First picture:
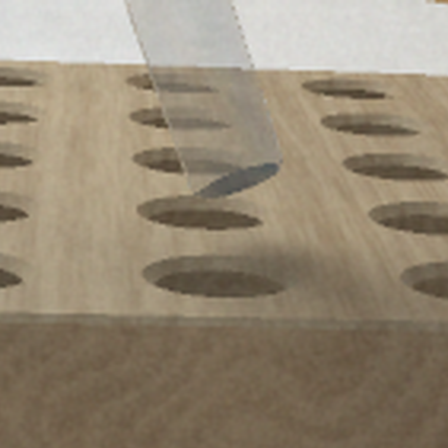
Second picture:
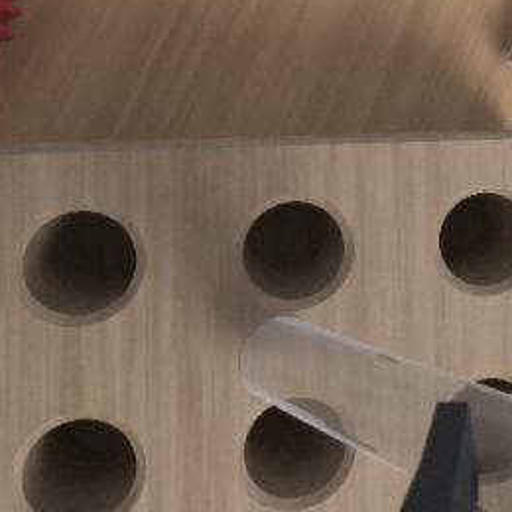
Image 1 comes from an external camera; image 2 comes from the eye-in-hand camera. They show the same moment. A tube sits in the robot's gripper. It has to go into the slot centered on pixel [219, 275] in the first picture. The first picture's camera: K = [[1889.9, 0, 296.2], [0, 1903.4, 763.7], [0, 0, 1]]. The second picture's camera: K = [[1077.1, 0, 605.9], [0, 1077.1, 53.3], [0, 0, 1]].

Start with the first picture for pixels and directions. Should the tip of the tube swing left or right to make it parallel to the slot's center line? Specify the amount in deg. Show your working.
Tip at (239, 181)
10 mm back along its center line: (213, 103)
If it were straight, that would be at (241, 98)
The difference has a component of 28.7 px left
At about 8.01 px/mm, that's 28.7 / 8.01 = 3.6 mm
Its rear end leans asin(3.6 / 10) = 21° that way, so its tip points right
Answer: left, 21°

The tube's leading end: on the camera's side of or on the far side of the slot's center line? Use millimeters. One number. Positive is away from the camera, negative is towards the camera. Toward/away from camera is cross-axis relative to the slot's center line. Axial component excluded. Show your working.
Tip at (239, 181), slot at (219, 275)
Gap along the axis ≈ 8.0 mm
Pushed straight in, it lands at (237, 244)
Its miss has a component of 31.8 px away from the camera
Scale that way ≈ 2.09 px/mm
Offset = 31.8 / 2.09 = 15.2 mm
Answer: 15.2
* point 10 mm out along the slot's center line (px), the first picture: (222, 192)
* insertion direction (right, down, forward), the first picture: [-0.05, 0.87, 0.49]
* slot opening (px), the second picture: (294, 251)
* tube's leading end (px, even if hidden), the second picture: (275, 356)
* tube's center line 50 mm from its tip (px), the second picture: (440, 428)
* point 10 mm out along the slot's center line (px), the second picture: (296, 259)
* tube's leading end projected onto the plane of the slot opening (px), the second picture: (275, 346)

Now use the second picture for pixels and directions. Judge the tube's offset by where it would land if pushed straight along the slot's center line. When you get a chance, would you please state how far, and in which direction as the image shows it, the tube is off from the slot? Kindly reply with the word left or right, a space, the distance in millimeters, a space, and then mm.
left 2.8 mm

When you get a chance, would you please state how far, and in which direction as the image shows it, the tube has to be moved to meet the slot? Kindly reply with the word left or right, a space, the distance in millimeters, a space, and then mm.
right 2.8 mm
